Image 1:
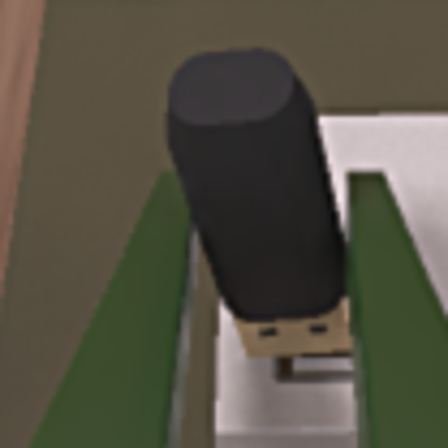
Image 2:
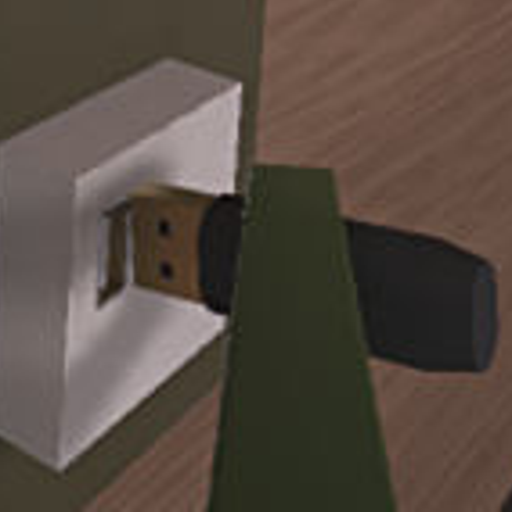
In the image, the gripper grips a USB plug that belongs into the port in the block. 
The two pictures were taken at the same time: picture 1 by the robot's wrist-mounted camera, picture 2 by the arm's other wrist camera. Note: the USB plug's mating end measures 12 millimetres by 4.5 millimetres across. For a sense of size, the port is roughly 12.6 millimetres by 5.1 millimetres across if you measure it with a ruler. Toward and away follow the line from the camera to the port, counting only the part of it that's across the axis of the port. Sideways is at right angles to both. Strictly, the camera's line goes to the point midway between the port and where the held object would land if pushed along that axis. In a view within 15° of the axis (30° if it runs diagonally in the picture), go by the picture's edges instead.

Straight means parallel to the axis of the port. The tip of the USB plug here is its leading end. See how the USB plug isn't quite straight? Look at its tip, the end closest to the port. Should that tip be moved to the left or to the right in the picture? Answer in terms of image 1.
Left
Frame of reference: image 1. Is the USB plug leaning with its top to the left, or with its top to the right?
Top to the left
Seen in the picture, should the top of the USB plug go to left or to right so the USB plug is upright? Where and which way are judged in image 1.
right
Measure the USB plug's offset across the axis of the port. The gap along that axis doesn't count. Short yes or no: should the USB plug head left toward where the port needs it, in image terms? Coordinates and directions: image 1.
No
